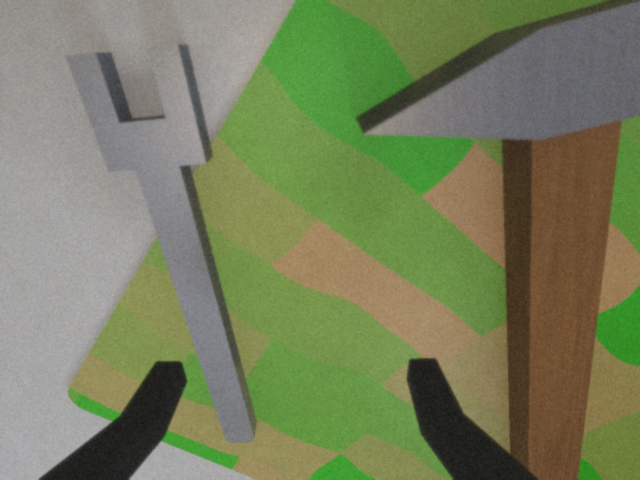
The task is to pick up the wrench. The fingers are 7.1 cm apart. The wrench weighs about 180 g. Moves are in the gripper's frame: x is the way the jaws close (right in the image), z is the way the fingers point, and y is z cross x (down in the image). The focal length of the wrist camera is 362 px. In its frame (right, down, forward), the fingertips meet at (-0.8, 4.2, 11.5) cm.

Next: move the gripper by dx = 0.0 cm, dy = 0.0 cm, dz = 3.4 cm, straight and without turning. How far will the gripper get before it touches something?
About 2.8 cm
